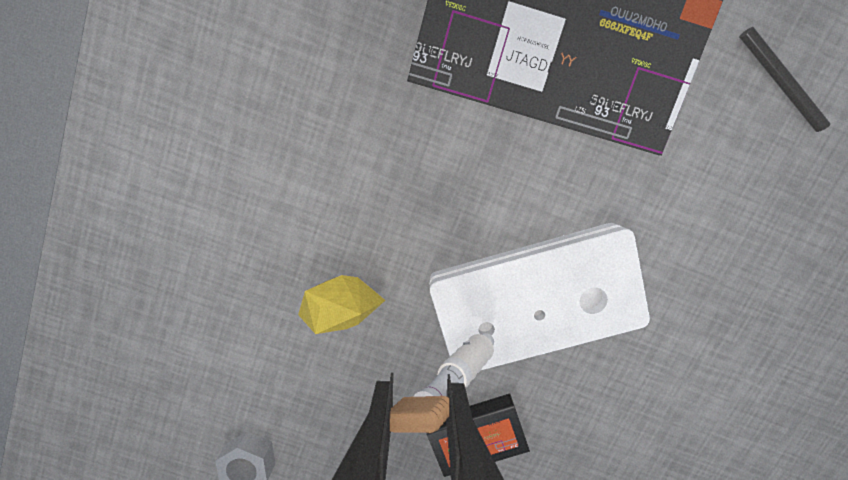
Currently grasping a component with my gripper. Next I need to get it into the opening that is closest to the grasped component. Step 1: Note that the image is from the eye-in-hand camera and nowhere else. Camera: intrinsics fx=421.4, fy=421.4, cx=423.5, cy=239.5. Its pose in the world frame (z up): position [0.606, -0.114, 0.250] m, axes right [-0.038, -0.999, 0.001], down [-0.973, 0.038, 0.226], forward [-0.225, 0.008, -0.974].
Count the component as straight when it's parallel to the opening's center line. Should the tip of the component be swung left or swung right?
It should be swung left.
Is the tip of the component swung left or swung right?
It's swung right.
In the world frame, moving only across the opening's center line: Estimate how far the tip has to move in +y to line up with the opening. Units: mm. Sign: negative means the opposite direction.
-1.4
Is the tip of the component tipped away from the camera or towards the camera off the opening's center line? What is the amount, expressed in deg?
away, 14°
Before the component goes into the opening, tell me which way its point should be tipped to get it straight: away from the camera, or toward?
Toward
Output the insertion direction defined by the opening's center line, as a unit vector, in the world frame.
[0.00, 0.00, -1.00]
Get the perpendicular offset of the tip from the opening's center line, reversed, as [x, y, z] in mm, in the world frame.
[0.0, -1.4, 0.0]
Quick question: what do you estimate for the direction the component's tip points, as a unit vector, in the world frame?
[-0.10, -0.44, -0.89]
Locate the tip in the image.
x=487, y=340
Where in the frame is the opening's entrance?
x=486, y=329
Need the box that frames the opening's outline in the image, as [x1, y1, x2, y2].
[478, 322, 494, 337]
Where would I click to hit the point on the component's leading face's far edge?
x=488, y=347
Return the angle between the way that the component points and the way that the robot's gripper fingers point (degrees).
27°
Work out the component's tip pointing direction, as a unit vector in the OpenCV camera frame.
[0.45, -0.12, 0.89]
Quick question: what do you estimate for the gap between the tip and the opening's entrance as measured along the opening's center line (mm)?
11.2 mm
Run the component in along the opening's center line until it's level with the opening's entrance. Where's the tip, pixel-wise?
x=483, y=329
